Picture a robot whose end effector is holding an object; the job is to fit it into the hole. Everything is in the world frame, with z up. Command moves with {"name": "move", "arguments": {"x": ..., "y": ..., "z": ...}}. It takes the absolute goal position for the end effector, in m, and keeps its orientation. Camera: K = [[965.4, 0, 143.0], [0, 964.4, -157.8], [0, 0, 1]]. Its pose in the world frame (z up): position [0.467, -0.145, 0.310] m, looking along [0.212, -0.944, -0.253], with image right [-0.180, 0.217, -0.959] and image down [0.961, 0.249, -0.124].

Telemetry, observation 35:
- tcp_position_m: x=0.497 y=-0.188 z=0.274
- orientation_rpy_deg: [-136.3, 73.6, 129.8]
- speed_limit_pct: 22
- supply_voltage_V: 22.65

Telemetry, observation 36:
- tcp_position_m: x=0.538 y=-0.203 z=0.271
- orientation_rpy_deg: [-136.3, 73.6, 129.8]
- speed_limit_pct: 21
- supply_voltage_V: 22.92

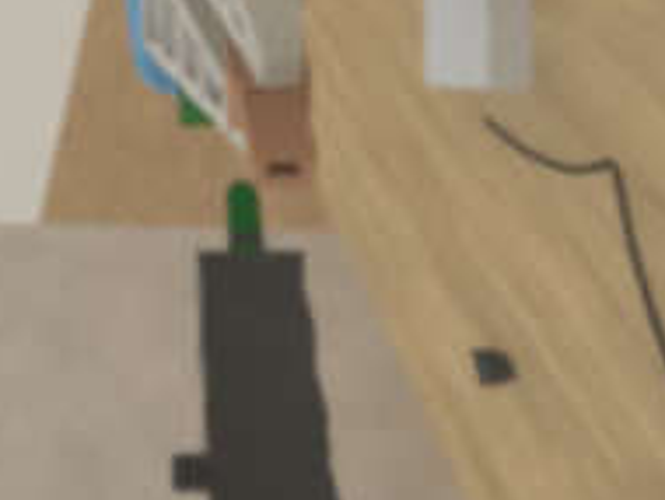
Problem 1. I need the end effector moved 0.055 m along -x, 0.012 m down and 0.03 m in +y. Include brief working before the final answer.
Now at x=0.538 y=-0.203 z=0.271
Move by x=-0.055 y=0.030 z=-0.012
x: 0.538 - 0.055 = 0.483
y: -0.203 + 0.030 = -0.173
z: 0.271 - 0.012 = 0.259
=> {"name": "move", "arguments": {"x": 0.483, "y": -0.173, "z": 0.259}}

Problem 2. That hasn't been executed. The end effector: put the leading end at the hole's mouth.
{"name": "move", "arguments": {"x": 0.537, "y": -0.205, "z": 0.265}}

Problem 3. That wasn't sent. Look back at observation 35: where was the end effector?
x=0.497 y=-0.188 z=0.274

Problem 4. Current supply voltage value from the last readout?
22.92 V

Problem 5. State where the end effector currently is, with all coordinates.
x=0.538 y=-0.203 z=0.271
